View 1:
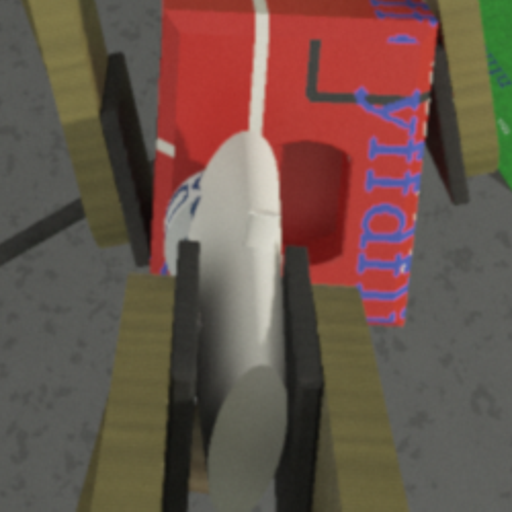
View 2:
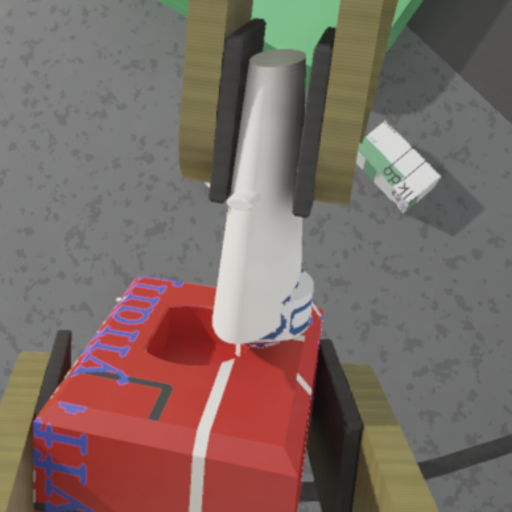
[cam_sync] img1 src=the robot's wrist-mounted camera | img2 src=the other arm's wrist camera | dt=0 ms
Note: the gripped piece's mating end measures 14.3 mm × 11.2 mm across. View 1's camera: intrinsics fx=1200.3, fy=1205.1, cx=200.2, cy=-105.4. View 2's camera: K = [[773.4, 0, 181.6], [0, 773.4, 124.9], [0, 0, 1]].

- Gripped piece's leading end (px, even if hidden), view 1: (226, 208)
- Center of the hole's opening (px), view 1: (303, 206)
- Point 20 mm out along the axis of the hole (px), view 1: (323, 306)
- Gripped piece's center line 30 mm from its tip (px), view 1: (241, 374)
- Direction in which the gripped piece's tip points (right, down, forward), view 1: [-0.02, -0.25, 0.97]
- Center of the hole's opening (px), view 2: (192, 332)
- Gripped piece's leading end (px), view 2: (255, 336)
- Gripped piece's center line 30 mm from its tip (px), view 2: (273, 127)
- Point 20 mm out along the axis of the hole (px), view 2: (200, 199)
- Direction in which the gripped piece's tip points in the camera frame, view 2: [-0.05, 0.96, 0.26]
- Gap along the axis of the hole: 0.0010 m
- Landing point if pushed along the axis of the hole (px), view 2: (255, 343)
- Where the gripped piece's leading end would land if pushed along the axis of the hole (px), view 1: (226, 203)
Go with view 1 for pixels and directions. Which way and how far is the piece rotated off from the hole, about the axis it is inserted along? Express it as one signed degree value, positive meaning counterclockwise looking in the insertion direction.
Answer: -7.6°
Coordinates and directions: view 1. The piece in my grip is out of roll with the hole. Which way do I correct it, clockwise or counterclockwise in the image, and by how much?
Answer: Counterclockwise, by 7.6°.
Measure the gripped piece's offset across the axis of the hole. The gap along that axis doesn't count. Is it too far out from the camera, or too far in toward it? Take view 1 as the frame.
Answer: Too far in toward the camera, 1.7 mm.
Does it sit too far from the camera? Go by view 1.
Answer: No.
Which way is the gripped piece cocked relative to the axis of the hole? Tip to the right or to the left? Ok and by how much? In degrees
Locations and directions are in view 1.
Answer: 0.0°
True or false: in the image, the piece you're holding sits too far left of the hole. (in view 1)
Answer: True
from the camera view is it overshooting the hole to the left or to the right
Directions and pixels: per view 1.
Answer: to the left
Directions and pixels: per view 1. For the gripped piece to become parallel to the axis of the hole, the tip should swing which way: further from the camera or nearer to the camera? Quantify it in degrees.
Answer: 0.0°
